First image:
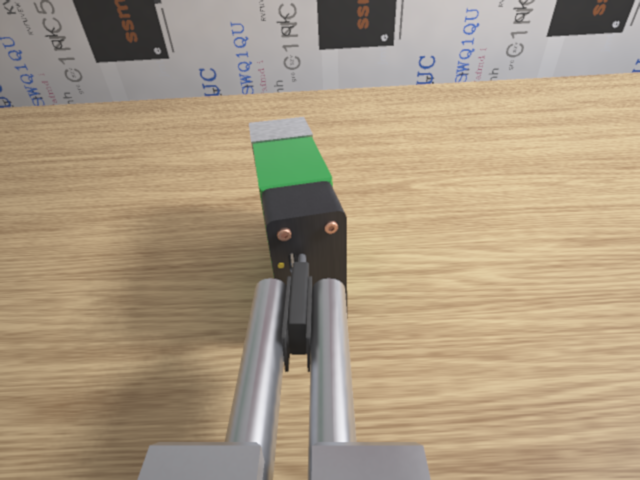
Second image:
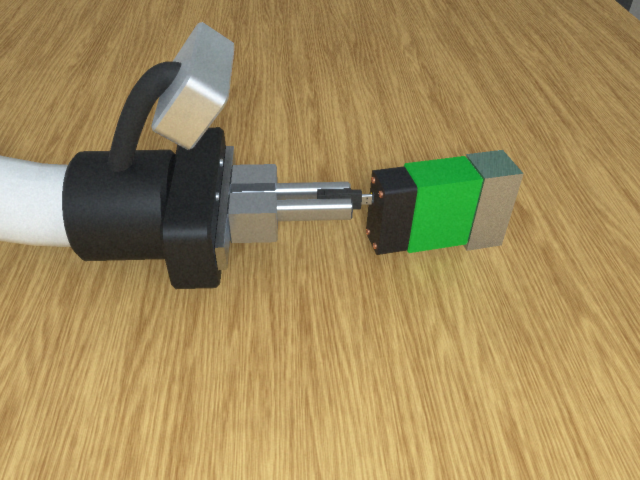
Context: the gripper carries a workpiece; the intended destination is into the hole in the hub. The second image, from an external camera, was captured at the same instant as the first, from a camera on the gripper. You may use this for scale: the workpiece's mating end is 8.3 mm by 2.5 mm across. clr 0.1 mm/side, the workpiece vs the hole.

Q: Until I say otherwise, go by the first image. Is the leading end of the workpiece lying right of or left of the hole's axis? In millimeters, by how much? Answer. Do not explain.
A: Right, 3.1 mm

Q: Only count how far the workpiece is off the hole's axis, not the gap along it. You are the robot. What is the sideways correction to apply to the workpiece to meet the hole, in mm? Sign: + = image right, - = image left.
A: -3.1 mm

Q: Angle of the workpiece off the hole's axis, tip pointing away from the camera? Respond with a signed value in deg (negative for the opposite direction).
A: 0.0

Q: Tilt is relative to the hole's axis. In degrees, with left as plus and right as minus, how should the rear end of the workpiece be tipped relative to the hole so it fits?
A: -11.4°

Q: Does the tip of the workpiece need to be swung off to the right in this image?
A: No.
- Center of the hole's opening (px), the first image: [292, 263]
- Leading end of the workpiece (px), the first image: [302, 263]
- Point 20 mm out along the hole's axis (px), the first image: [302, 305]
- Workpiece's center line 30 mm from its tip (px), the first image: [297, 335]
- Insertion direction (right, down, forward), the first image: [-0.20, -0.58, 0.79]
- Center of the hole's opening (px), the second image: [373, 197]
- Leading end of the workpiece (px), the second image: [371, 199]
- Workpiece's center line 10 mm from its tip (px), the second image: [356, 199]
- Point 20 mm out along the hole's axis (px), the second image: [344, 201]
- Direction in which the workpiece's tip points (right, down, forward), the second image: [1.00, -0.02, 0.03]
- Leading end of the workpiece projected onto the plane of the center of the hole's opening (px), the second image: [374, 198]
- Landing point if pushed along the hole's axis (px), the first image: [301, 259]
